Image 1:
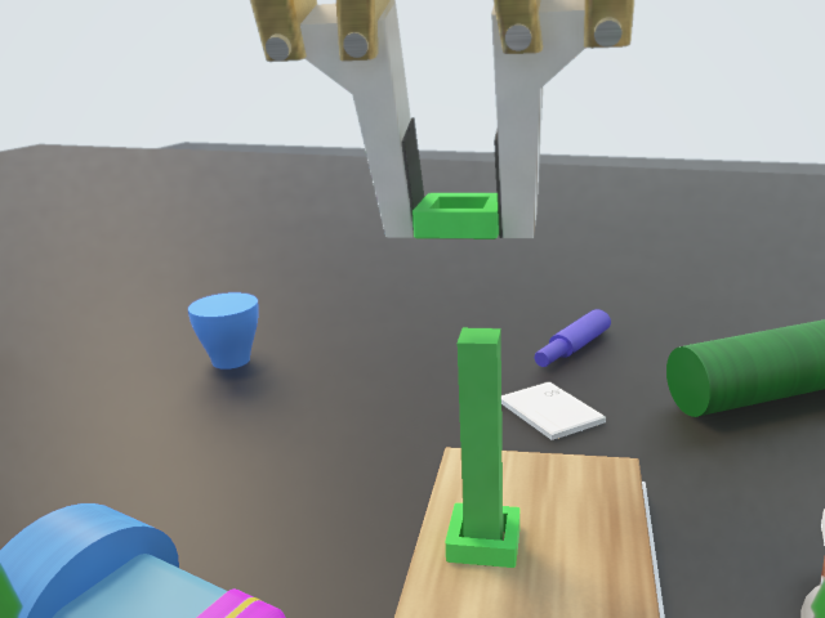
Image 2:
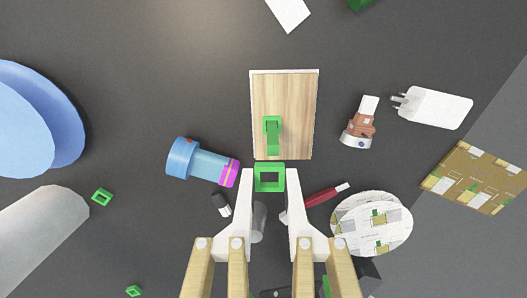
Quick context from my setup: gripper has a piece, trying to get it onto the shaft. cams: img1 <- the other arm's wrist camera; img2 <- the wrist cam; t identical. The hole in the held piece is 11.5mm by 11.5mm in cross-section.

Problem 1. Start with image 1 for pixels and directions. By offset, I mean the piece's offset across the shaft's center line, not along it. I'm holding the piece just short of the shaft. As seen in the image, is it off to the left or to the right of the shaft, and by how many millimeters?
To the left, 3 mm
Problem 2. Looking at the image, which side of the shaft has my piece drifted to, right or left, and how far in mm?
Left, 3 mm
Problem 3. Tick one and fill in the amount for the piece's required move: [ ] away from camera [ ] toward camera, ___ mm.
Away from camera, 3 mm
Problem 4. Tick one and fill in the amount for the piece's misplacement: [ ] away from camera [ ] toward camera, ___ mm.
Toward camera, 3 mm
